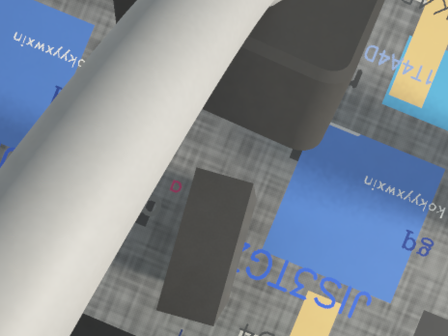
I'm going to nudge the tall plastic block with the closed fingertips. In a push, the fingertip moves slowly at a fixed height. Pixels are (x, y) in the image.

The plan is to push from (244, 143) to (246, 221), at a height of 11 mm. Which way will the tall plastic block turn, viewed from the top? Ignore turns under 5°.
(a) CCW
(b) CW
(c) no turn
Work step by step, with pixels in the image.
In the image, it goes mostly down.
The center of mass is at (215, 245). Projected to the push's height, it's at (220, 245).
The push's line passes right of the center of mass.
Pushing down, right of the center of mass, turns it clockwise.
Answer: b
